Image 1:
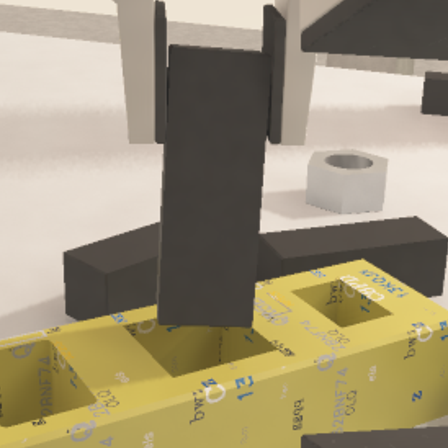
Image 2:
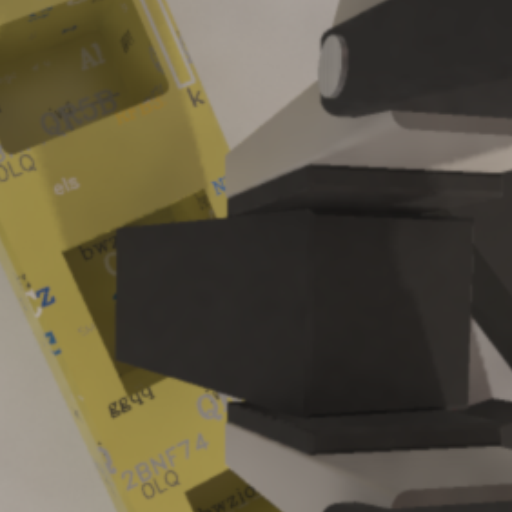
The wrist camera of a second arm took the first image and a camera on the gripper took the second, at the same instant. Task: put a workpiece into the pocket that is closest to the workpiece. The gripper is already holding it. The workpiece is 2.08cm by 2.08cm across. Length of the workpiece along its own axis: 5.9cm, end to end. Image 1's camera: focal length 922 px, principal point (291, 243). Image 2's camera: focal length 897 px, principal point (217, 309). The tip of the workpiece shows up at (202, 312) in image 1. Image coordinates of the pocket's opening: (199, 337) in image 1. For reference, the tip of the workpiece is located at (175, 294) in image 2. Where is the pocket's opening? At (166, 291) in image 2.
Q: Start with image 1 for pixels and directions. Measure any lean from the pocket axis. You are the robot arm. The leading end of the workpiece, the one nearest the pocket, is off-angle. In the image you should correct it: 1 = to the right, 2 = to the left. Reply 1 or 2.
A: 1
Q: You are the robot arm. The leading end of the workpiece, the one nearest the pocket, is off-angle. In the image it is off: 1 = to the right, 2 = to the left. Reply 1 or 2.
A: 2
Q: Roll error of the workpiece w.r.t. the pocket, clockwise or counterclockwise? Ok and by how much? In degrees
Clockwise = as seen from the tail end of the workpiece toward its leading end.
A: clockwise, 25°
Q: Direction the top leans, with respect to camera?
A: Away from the camera.
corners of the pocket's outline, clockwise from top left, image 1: (122, 325), (222, 302), (279, 349), (172, 377)
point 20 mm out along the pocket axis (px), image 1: (200, 258)
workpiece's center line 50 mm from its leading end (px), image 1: (215, 92)
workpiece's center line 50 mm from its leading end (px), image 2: (345, 309)
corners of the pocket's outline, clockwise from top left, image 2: (60, 250), (204, 188), (265, 329), (128, 397)
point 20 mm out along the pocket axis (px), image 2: (196, 288)
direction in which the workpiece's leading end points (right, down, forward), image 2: [-0.42, -0.05, 0.90]
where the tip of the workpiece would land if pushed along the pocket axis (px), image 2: (166, 295)
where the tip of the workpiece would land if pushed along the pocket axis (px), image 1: (202, 337)
